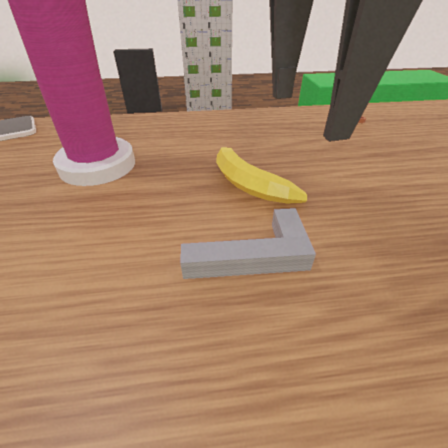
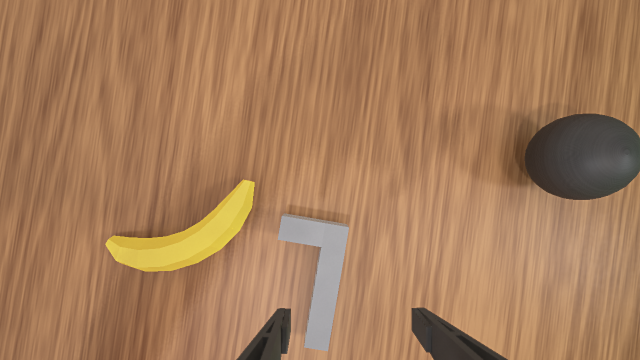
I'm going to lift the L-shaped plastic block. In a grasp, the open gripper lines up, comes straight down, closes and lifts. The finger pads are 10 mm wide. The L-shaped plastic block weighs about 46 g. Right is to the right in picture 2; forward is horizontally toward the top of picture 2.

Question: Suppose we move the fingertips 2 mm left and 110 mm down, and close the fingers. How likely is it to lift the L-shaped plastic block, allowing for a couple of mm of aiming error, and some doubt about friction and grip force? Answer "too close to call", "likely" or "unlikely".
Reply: likely
